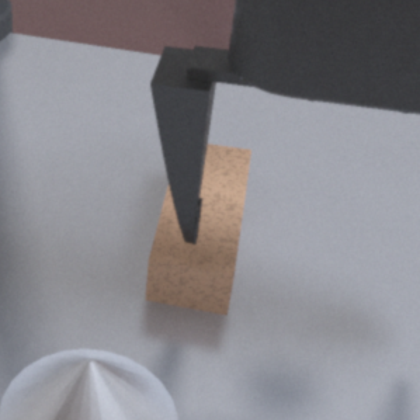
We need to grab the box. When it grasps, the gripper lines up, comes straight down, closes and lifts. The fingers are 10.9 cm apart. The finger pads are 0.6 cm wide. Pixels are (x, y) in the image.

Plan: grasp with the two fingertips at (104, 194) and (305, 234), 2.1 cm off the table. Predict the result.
It's held firmly, and lifts cleanly.
